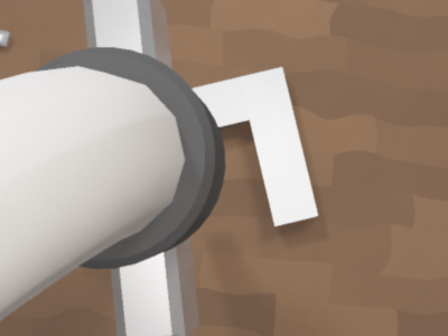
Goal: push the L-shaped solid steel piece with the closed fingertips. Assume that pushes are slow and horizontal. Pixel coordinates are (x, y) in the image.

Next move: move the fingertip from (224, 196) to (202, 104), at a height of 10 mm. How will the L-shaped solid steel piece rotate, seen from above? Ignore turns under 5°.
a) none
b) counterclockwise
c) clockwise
c
